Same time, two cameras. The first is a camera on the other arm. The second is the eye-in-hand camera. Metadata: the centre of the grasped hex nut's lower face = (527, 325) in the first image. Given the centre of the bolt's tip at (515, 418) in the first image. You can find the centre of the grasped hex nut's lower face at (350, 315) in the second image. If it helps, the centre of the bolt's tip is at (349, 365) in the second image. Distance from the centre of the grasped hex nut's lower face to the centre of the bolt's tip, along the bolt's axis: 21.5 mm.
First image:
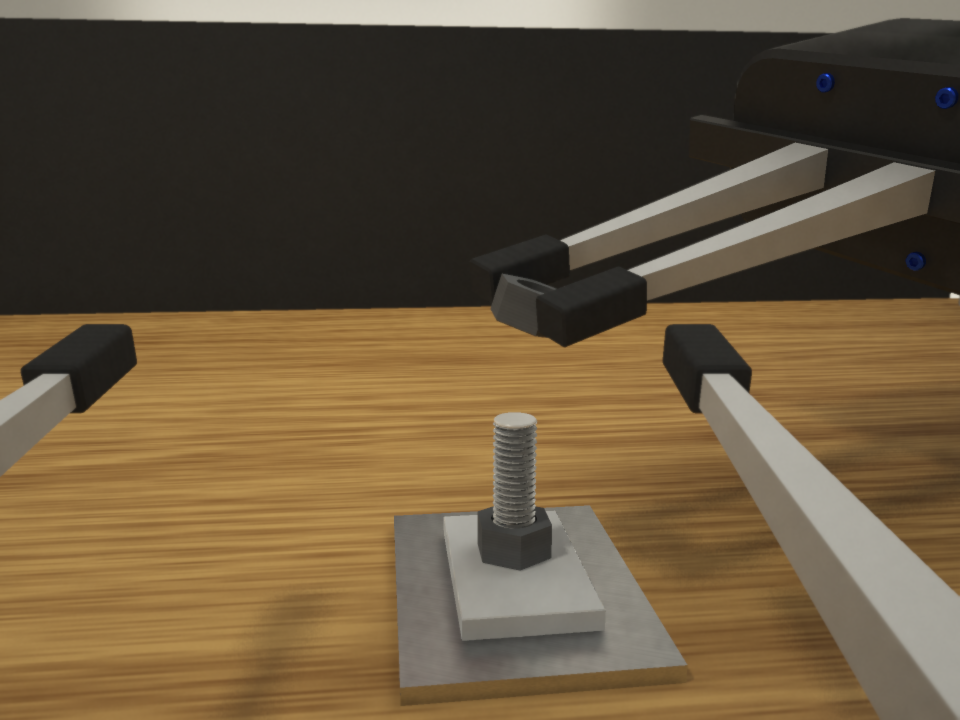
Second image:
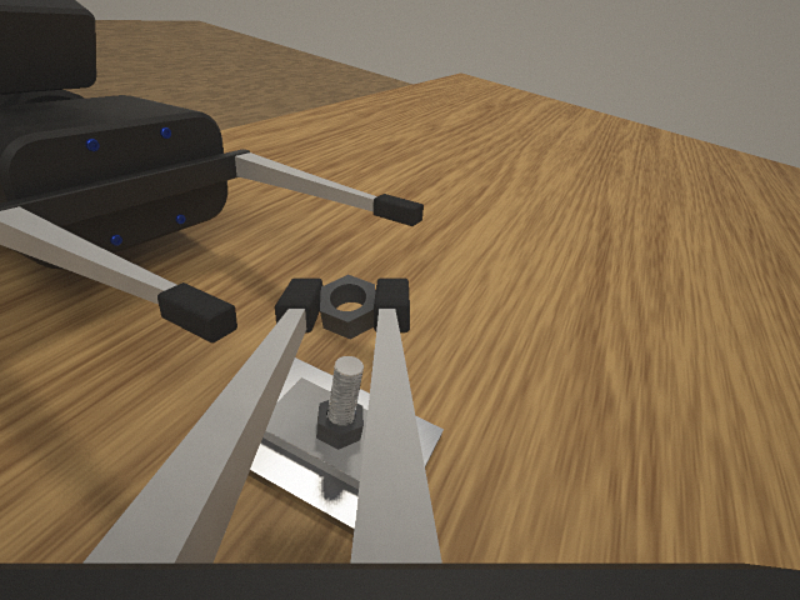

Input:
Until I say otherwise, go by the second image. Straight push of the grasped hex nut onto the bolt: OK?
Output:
No. Tilt the grasped hex nut's tail end 10° right and 15° away from the camera, pivoting on its lower end. Shift the grasped hex nut 0.0022 m right and 0.0014 m away from the camera. Then guide it straight on.
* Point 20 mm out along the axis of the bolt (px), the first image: (516, 331)
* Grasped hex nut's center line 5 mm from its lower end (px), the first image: (535, 303)
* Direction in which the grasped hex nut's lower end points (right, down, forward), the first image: [-0.30, 0.92, 0.25]
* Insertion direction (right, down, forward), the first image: [0.00, 0.97, 0.24]
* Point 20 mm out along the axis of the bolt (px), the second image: (357, 318)
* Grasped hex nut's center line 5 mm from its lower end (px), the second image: (349, 305)
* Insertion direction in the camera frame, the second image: [-0.18, 0.81, 0.56]
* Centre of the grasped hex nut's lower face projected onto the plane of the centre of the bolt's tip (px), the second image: (342, 367)
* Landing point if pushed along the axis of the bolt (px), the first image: (526, 420)

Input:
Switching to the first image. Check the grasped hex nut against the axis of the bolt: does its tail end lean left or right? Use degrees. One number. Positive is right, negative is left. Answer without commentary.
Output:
18

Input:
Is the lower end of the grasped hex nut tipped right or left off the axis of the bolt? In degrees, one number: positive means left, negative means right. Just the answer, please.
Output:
18

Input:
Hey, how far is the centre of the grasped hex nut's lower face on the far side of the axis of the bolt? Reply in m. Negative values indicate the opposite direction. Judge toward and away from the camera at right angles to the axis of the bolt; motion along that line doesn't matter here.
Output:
-0.0011
